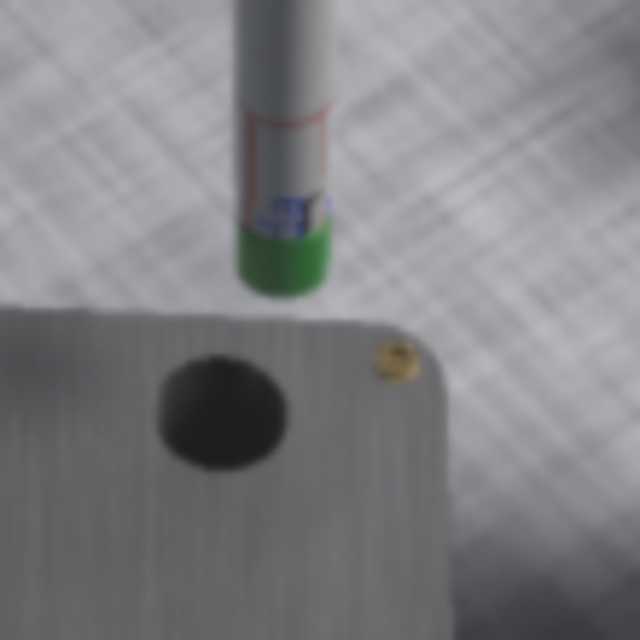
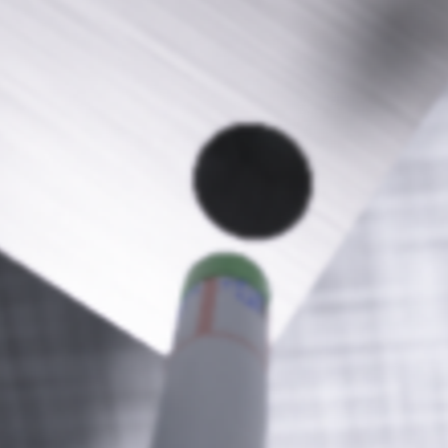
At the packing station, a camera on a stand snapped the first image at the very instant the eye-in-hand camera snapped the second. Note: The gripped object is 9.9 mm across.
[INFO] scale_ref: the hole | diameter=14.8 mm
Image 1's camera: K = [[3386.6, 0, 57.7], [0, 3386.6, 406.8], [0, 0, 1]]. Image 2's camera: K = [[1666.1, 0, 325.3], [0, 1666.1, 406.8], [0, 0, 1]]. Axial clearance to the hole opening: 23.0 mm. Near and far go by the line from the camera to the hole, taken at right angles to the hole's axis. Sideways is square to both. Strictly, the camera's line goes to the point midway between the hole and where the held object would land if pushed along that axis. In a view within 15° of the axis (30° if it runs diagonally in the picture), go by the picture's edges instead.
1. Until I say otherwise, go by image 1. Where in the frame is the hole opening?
(220, 413)

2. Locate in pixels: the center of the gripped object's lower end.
(282, 269)

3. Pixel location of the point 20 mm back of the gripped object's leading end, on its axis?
(284, 139)

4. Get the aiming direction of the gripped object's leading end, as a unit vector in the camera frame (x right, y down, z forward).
[0.04, 0.61, 0.79]

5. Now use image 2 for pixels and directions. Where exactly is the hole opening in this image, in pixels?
(252, 182)

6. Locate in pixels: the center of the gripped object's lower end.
(226, 291)

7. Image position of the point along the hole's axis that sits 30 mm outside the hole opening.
(209, 255)

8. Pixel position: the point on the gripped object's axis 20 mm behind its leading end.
(219, 355)

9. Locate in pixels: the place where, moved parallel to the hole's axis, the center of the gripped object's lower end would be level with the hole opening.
(256, 232)

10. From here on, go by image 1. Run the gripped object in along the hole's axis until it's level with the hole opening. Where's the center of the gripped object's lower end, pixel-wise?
(265, 386)

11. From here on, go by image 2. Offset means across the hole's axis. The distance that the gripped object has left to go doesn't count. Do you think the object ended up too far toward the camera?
No

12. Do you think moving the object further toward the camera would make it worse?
No

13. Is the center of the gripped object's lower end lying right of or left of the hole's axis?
Right

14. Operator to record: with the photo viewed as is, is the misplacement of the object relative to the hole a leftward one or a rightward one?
Rightward

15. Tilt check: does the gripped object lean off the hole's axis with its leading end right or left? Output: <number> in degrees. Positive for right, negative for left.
-6

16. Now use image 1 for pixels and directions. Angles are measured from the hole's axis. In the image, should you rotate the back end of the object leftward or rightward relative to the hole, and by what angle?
Rightward, 4°
